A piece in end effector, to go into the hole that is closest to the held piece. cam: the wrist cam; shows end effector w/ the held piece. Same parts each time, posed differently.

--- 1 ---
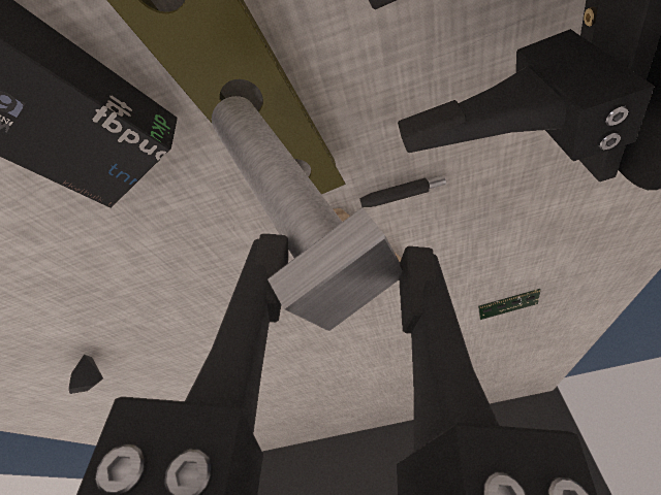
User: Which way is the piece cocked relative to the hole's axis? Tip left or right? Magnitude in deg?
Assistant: 22° left

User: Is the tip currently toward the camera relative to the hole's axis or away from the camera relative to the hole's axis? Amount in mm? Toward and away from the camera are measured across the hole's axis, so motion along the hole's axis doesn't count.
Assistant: 7.3 mm toward

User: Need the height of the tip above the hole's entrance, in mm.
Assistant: 23.9

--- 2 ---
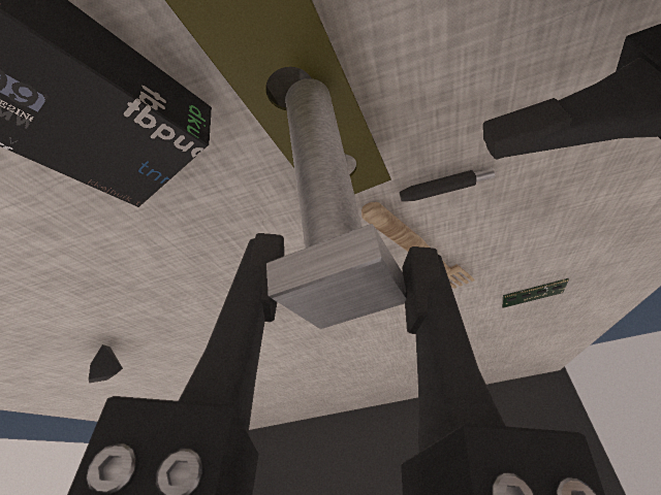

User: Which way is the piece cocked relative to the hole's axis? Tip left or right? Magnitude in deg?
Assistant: 1° left

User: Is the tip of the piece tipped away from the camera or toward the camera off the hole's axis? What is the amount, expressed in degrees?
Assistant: 0°

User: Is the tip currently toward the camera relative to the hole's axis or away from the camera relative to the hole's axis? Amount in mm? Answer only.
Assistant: 1.5 mm away

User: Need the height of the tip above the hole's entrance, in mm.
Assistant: 4.4

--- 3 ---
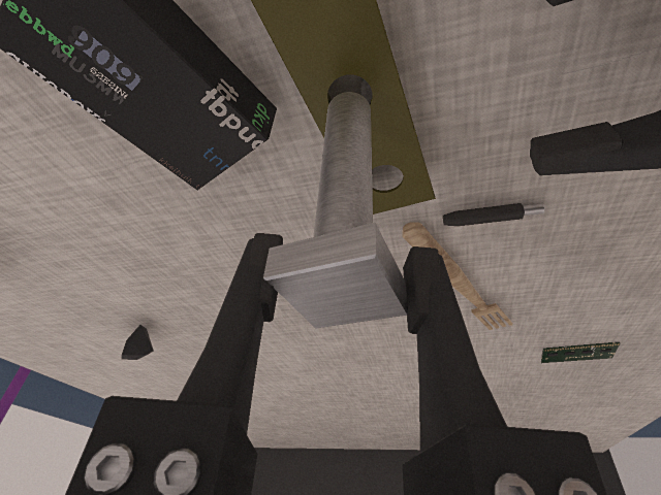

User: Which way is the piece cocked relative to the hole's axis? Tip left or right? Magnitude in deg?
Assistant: 0°

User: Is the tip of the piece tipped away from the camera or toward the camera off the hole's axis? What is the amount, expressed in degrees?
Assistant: 0°

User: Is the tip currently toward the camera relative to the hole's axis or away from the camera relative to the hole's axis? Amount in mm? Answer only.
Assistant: 0.0 mm

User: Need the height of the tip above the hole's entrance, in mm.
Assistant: 10.2

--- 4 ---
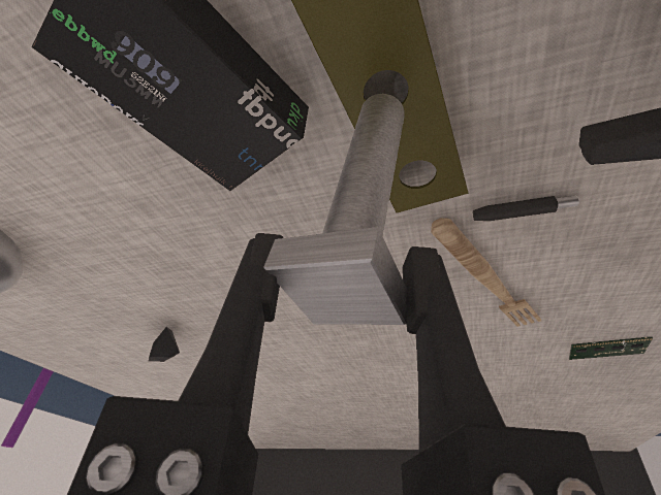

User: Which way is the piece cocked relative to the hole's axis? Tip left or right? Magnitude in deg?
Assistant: 9° right

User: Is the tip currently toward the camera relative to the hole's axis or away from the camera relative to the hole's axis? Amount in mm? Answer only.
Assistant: 0.7 mm away

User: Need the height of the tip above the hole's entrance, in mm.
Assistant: 12.6

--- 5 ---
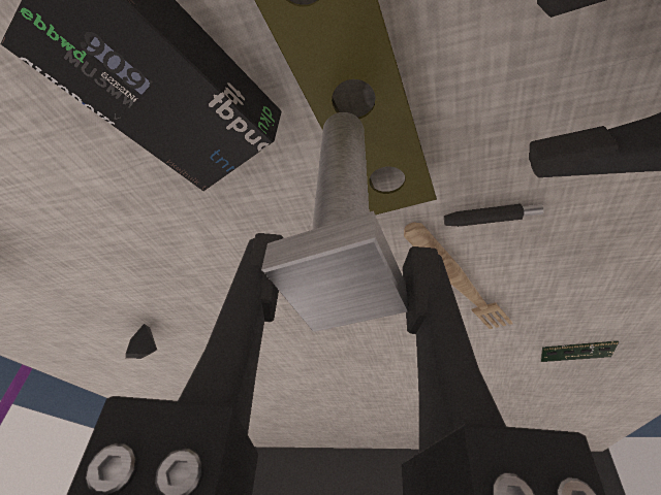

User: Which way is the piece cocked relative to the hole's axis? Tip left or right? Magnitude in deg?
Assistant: 1° left

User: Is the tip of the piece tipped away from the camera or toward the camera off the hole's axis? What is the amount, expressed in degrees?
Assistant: 8° away

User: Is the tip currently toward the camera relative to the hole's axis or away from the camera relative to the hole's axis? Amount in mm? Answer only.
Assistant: 5.2 mm away

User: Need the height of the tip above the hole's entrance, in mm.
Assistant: 12.8

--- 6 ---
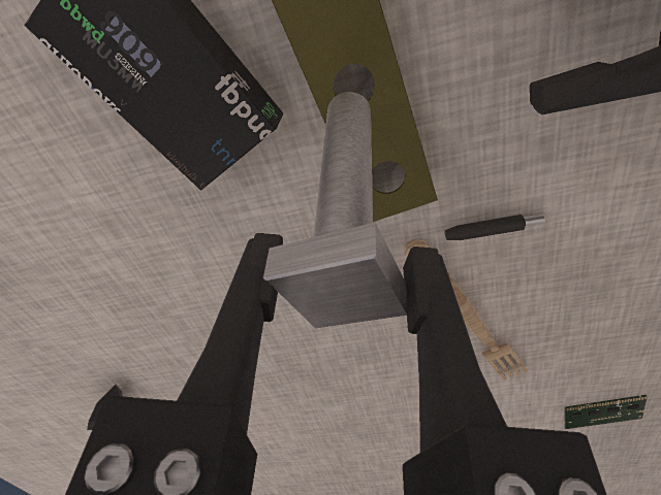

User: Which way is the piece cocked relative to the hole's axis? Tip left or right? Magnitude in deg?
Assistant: 1° right

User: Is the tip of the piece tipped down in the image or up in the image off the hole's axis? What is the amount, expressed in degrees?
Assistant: 16° up

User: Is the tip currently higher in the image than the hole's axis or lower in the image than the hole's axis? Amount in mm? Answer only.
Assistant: 3.3 mm lower

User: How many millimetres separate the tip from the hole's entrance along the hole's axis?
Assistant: Can't tell exactly when looking along the axis: roughly 20 to 37 mm. A look from the side would settle it.

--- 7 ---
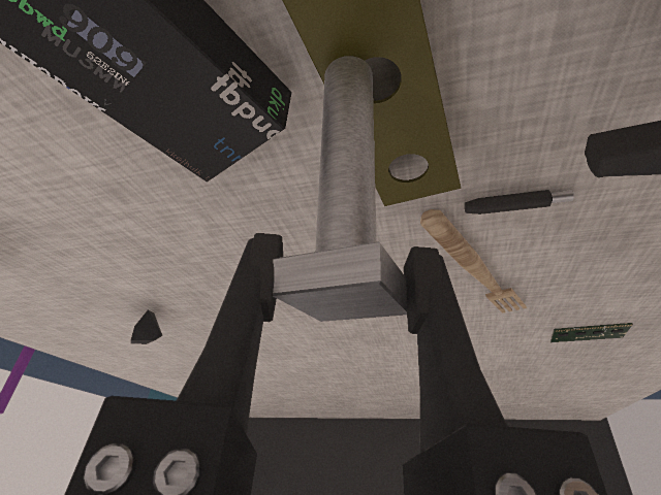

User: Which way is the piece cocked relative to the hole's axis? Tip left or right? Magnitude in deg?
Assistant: 0°

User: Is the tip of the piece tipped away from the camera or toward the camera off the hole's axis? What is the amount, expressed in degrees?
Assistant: 8° toward

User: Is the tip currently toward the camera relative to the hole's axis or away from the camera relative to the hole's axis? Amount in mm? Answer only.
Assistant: 4.1 mm toward

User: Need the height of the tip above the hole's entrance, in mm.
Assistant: 3.7

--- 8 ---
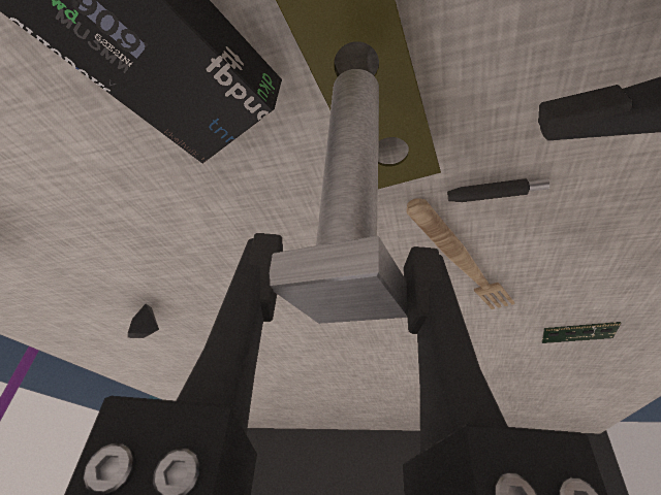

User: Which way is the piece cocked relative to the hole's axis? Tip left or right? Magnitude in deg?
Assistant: 1° right

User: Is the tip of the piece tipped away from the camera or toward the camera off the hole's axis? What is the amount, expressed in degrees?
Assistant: 6° toward

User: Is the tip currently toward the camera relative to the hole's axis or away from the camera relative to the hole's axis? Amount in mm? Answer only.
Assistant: 1.6 mm toward

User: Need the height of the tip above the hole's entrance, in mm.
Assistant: 18.9
